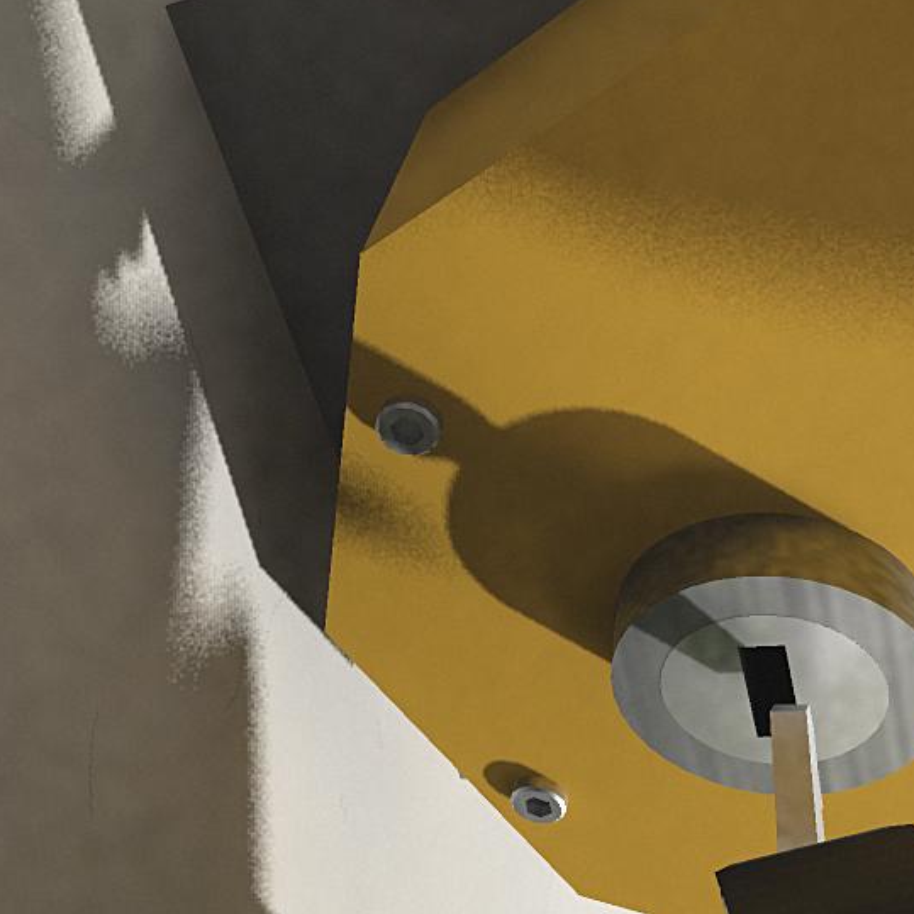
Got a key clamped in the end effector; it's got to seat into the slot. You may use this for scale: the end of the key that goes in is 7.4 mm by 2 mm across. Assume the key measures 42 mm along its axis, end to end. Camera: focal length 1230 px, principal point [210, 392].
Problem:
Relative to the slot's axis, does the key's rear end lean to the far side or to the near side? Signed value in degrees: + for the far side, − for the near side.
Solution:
0.0
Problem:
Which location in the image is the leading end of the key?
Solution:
[793, 717]
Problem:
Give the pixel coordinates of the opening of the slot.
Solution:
[770, 692]
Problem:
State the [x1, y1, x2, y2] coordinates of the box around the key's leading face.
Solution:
[774, 704, 813, 729]
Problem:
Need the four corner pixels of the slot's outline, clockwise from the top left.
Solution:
[737, 646], [784, 644], [803, 736], [757, 736]
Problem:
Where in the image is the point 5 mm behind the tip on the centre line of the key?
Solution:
[798, 780]
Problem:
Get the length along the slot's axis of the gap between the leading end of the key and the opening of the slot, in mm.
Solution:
2.0 mm
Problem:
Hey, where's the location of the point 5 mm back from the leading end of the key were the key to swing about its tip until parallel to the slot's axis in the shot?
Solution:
[798, 780]
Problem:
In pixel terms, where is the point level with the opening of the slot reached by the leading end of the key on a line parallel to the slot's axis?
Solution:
[792, 693]
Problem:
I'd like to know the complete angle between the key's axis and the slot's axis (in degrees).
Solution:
0.0°
